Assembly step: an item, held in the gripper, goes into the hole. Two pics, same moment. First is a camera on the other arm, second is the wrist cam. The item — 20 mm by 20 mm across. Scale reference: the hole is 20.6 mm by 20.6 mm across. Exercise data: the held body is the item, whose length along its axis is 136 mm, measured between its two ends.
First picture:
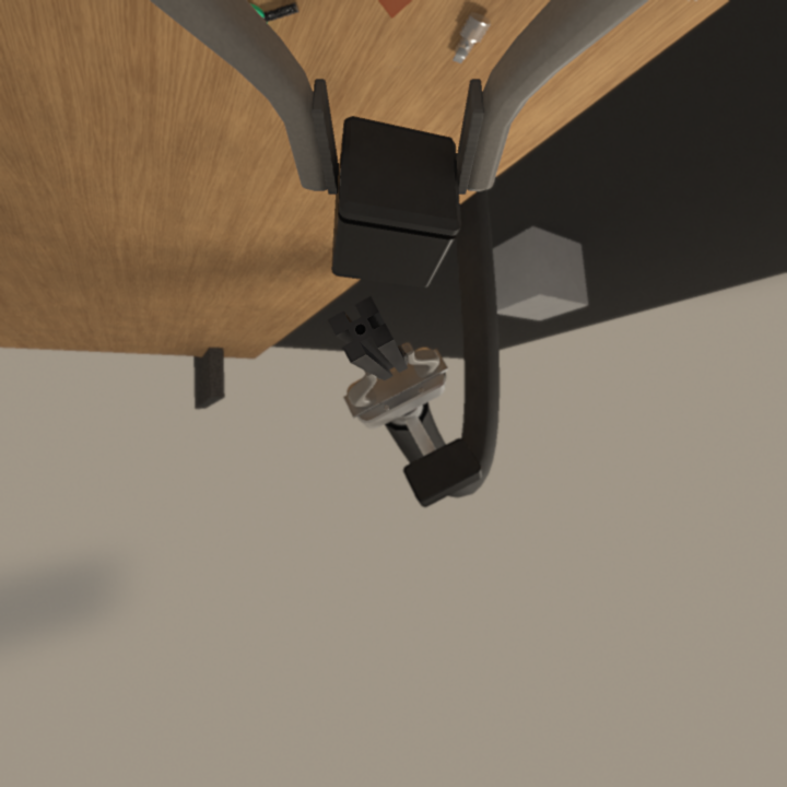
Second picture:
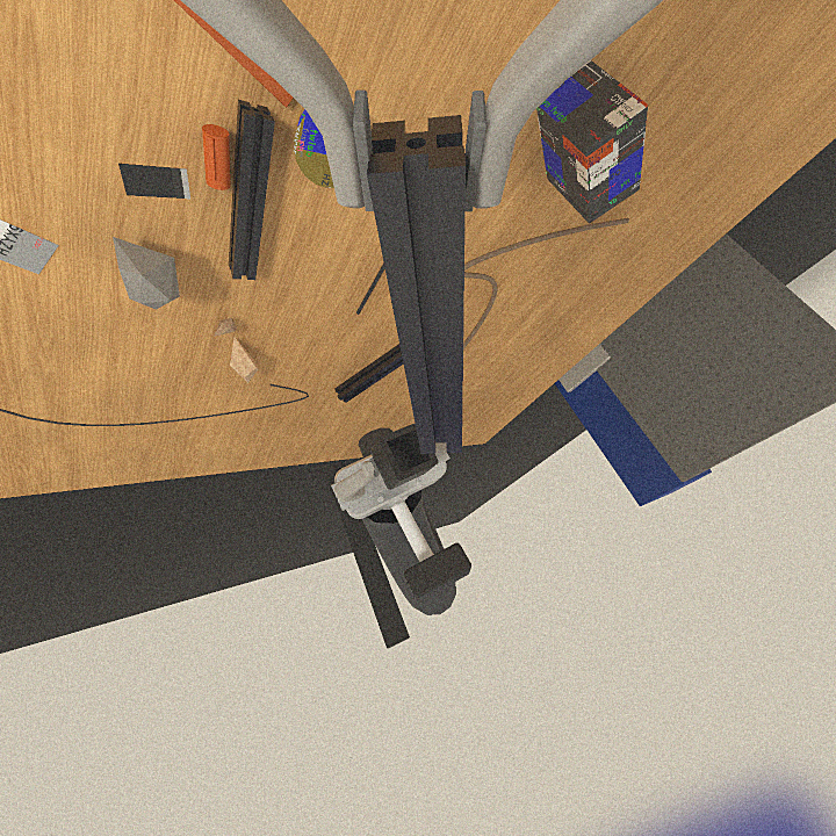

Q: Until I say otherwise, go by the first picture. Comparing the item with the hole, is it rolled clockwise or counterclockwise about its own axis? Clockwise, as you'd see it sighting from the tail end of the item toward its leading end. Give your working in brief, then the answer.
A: Across its leading end, its midline runs from (338, 341) to (382, 317)
Matched to the hole, that would run from (335, 329) to (385, 329)
So it's rolled about 29° clockwise
=> Clockwise
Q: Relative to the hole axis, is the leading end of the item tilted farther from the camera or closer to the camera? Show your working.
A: Leading end at (360, 329)
50 mm back along its center line: (375, 346)
If it were straight, that would be at (346, 372)
The difference has a component of 29.9 px farther from the camera
At about 1.74 px/mm, that's 29.9 / 1.74 = 17.2 mm
Its tail end leans asin(17.2 / 50) = 20° that way, so its leading end points closer to the camera
=> Closer
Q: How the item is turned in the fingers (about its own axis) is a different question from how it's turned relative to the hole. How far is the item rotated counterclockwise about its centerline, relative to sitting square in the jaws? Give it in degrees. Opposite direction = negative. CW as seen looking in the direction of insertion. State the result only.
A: -1
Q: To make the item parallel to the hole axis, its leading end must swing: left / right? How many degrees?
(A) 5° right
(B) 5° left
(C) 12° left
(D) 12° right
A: D
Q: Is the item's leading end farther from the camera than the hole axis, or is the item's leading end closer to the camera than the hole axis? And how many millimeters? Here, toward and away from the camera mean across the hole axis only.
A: Closer, 6.5 mm
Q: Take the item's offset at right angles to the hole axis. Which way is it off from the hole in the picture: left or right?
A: Right
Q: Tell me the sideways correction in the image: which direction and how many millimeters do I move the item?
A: Left, 1.7 mm
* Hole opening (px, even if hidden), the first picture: (382, 240)
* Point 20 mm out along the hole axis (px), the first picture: (370, 278)
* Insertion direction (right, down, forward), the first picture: [0.22, -0.30, -0.93]
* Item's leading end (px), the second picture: (441, 435)
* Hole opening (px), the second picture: (409, 450)
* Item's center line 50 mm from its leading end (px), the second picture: (436, 377)
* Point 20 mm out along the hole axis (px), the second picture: (419, 439)
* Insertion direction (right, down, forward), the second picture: [-0.31, 0.37, 0.88]
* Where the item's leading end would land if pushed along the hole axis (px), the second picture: (413, 460)
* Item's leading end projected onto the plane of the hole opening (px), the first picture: (382, 259)
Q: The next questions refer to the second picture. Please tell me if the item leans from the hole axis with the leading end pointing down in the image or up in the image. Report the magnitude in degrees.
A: Down, 7°
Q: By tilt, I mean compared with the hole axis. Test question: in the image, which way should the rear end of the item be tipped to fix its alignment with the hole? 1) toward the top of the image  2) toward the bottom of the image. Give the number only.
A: 2
